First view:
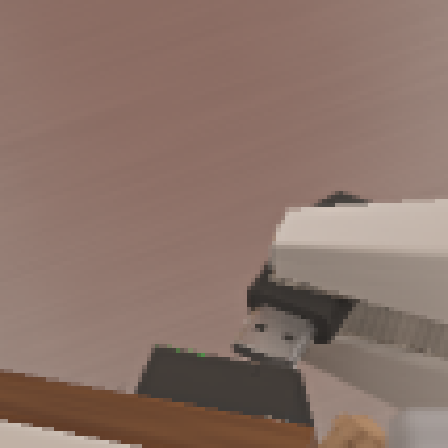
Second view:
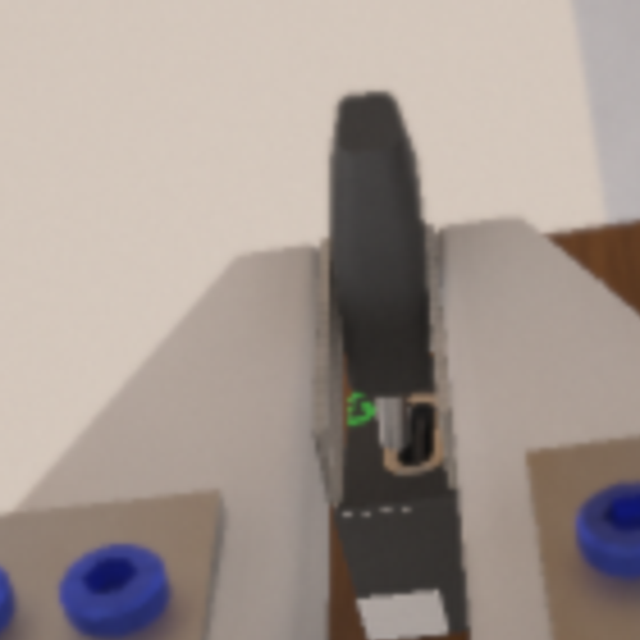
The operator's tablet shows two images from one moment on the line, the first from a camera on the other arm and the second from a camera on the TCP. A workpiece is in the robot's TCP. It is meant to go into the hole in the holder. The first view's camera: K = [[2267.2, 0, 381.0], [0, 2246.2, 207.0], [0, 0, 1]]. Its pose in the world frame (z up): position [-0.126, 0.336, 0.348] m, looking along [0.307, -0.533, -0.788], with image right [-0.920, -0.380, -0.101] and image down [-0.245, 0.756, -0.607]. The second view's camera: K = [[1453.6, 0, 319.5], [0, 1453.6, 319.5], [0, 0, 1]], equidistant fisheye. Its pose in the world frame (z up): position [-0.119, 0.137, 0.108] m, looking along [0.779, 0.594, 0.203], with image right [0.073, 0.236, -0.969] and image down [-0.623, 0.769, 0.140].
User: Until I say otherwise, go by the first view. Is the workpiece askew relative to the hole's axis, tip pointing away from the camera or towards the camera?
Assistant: towards
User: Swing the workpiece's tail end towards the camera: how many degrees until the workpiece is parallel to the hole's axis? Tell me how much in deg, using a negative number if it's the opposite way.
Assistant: 5
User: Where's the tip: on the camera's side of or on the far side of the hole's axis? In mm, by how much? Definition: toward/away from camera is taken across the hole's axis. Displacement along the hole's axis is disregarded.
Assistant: camera's side, 2 mm
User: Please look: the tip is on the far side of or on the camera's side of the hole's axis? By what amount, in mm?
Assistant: camera's side, 2 mm
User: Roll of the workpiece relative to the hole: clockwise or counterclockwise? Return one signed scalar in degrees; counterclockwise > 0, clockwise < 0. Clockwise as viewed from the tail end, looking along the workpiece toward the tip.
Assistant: 5
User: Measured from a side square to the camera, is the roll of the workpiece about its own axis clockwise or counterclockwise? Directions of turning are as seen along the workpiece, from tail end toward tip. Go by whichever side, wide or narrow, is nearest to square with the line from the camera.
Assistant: clockwise
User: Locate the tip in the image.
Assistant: (261, 358)
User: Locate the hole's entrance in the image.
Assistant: (236, 384)
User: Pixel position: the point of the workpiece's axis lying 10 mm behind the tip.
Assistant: (299, 301)
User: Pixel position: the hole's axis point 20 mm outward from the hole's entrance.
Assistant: (285, 251)
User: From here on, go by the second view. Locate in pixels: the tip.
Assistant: (395, 414)
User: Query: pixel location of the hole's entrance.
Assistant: (416, 433)
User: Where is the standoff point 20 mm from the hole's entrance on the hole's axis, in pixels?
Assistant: (365, 217)
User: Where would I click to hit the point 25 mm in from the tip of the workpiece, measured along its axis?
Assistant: (370, 149)
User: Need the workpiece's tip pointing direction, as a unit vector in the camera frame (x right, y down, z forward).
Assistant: [0.10, 0.76, 0.64]
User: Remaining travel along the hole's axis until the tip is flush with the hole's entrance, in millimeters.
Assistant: 4 mm
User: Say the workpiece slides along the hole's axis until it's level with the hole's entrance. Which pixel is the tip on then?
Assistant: (404, 451)
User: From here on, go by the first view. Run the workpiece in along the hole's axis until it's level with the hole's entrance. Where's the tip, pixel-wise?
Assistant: (252, 383)
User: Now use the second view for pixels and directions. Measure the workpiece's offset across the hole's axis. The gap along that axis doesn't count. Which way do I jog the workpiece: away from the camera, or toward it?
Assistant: away
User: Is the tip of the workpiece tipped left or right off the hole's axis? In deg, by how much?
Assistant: left, 6°
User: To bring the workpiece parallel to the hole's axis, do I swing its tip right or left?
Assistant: right
